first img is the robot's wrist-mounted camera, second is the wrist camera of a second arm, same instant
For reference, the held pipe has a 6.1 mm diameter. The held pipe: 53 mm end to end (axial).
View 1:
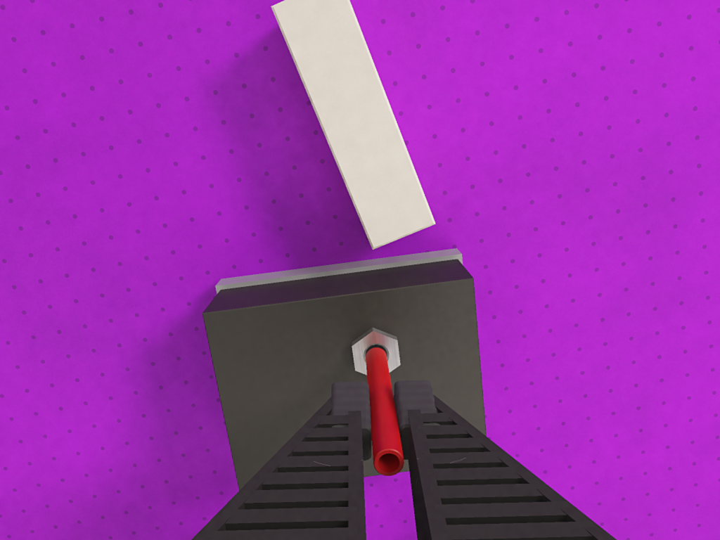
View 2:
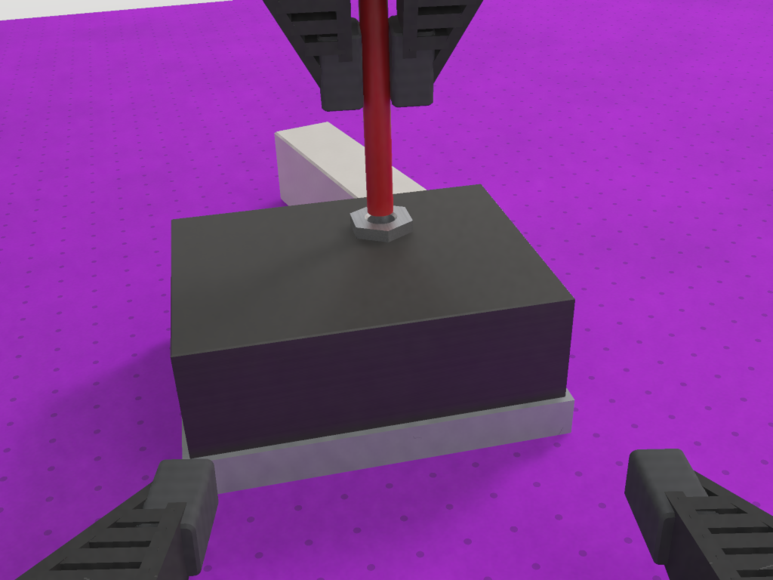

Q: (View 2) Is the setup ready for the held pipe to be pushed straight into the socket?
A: Yes. It's lined up and straight, so guide it straight in.
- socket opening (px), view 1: [376, 355]
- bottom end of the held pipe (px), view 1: [376, 357]
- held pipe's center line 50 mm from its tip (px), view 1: [387, 454]
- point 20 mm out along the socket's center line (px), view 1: [380, 386]
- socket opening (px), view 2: [381, 216]
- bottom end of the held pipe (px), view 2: [380, 210]
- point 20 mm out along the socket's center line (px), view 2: [378, 134]
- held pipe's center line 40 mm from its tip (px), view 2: [374, 35]
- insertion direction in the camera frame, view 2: [0.02, 0.86, 0.51]
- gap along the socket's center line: 1.5 mm
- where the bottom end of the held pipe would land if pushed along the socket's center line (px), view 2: [380, 216]
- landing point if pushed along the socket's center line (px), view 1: [375, 355]

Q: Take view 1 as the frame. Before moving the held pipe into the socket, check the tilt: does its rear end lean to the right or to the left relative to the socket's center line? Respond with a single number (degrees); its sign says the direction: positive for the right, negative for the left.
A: 0.0

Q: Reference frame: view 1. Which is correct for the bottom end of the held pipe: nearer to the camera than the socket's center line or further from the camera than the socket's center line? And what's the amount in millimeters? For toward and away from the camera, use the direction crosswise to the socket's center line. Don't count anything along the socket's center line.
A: nearer, 0.1 mm
